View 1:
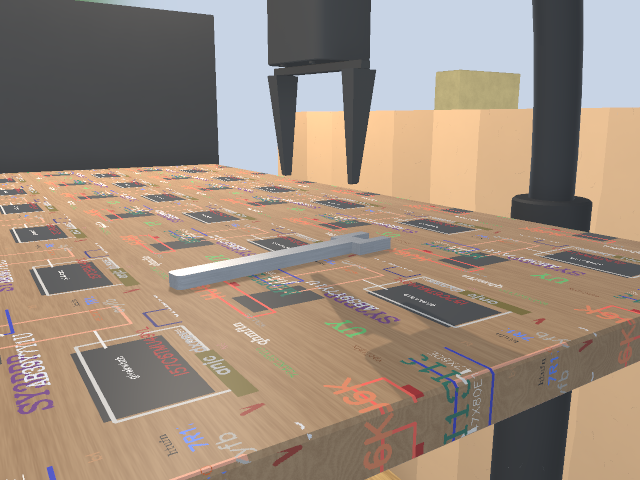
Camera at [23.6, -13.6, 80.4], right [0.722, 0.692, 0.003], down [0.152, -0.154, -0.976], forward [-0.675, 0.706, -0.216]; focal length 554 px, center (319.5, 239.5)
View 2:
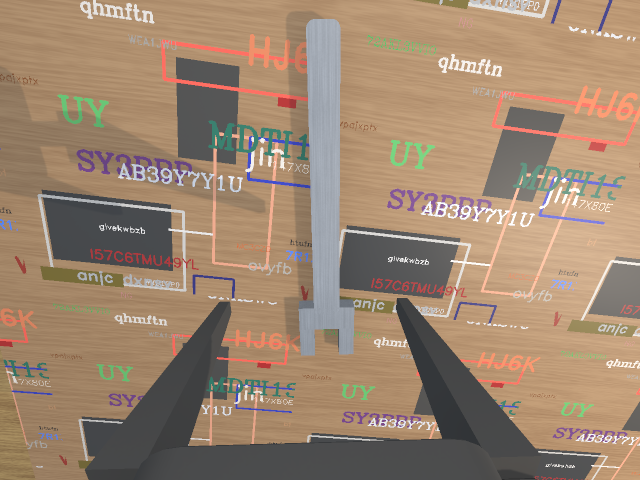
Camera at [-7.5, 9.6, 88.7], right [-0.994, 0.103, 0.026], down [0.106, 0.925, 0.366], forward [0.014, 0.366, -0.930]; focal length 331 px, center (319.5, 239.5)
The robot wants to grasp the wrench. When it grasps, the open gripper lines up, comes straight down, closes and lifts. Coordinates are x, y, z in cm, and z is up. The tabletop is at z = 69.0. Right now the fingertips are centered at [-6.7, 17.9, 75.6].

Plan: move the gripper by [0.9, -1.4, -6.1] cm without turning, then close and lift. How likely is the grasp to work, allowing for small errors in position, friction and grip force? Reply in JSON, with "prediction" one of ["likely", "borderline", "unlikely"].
{"prediction": "likely"}

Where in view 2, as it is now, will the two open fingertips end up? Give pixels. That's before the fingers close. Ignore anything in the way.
[234, 233] and [358, 231]

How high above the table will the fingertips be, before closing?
0.5 cm

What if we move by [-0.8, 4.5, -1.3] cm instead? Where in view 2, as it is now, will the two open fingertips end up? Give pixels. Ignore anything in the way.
[268, 362] and [407, 359]

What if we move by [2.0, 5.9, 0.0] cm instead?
[214, 406] and [360, 402]
